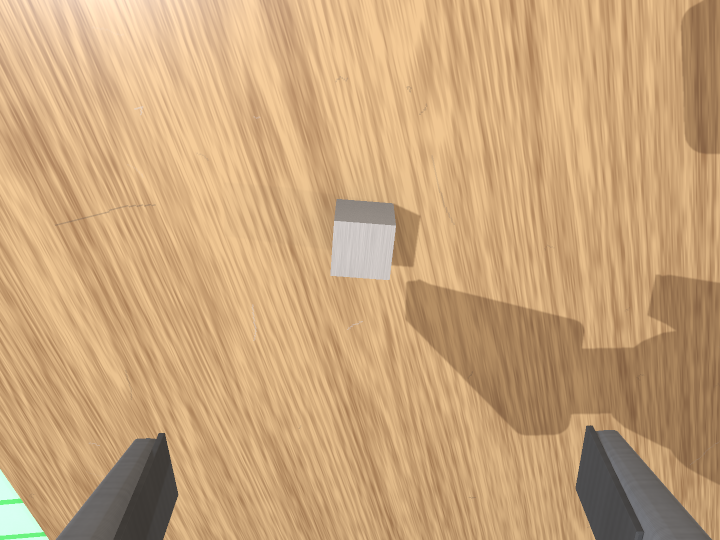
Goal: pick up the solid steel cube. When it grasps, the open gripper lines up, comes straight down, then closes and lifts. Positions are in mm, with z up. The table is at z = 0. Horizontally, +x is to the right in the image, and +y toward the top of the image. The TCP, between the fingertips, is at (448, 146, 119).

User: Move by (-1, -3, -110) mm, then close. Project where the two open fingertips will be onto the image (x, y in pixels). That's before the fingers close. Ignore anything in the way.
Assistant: (255, 240) and (476, 235)

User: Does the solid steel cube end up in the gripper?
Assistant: Yes.

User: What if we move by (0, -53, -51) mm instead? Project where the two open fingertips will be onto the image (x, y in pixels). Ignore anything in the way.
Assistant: (242, 470) and (499, 466)

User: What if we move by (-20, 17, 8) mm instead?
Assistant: (23, 421) and (490, 412)

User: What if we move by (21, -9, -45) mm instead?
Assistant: (306, 362) and (603, 356)

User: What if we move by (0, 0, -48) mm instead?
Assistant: (223, 328) and (522, 322)

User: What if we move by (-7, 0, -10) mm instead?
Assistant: (151, 426) and (528, 419)

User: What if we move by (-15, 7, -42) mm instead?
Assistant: (152, 317) and (468, 310)

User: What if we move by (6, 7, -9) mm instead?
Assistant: (208, 407) and (601, 400)
